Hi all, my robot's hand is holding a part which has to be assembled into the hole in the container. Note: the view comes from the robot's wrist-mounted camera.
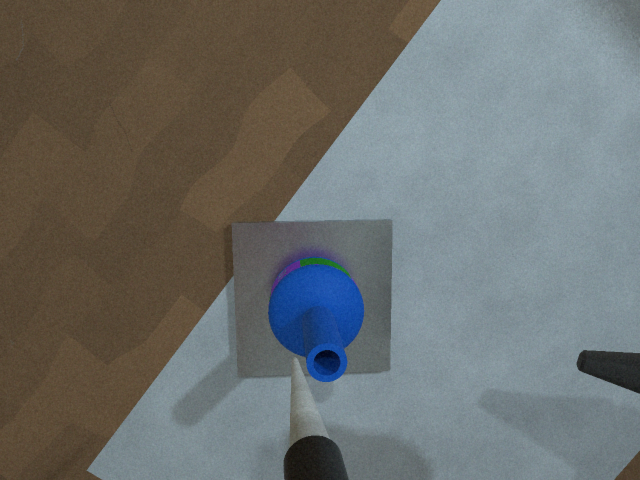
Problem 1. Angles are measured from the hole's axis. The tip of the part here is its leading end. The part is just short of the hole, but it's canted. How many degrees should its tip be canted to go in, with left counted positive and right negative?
-3.2°

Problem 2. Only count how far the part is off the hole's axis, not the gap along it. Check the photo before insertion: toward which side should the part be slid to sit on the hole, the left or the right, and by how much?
The right, 12.0 mm

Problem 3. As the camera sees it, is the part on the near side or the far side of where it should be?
the near side

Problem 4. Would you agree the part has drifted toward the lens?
Yes

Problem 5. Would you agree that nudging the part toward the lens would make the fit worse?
Yes
